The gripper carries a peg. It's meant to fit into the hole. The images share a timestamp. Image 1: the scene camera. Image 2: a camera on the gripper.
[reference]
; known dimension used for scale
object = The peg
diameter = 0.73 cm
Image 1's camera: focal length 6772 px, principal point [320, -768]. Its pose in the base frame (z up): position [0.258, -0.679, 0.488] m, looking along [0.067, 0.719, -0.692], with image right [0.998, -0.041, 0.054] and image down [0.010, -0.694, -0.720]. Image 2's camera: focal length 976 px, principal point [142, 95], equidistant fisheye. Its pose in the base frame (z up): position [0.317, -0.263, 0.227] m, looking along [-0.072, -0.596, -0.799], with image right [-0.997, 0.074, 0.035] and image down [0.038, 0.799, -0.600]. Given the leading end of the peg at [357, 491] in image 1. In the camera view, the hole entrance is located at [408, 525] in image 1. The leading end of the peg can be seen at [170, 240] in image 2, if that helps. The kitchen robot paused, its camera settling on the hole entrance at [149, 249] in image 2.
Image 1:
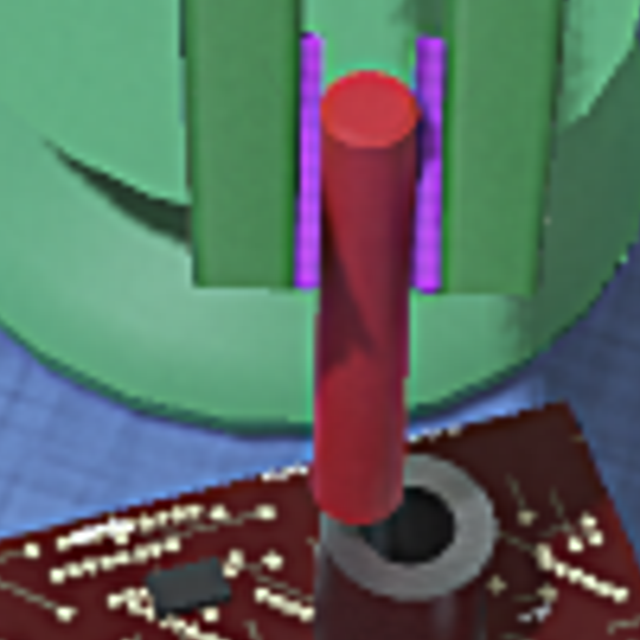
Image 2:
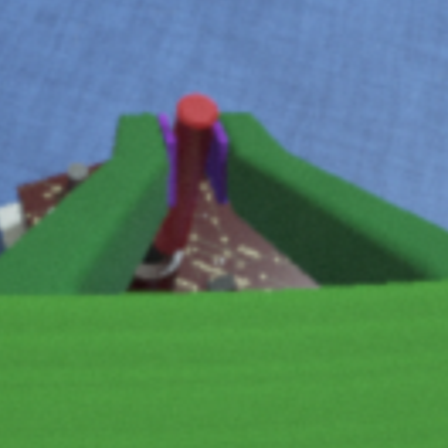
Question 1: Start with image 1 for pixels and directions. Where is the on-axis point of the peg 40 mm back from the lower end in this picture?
[366, 174]
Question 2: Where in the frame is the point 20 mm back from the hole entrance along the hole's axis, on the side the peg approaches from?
[424, 374]
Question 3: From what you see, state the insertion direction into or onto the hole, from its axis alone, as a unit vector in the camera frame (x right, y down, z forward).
[-0.05, 0.72, 0.69]
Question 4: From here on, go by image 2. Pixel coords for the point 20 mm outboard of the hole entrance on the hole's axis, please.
[153, 202]
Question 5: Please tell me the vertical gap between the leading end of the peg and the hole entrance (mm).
4 mm
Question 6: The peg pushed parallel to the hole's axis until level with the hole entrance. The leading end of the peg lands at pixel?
[168, 249]
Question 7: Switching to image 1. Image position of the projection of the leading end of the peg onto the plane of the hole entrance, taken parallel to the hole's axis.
[354, 522]
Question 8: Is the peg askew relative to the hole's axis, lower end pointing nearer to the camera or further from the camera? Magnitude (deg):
0°
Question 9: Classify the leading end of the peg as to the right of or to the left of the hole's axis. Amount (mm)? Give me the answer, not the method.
left, 4 mm
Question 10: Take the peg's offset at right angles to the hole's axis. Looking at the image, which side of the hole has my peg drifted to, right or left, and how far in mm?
Left, 4 mm
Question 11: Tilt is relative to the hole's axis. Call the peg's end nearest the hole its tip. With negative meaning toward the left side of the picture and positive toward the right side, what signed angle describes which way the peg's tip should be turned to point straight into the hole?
-2°
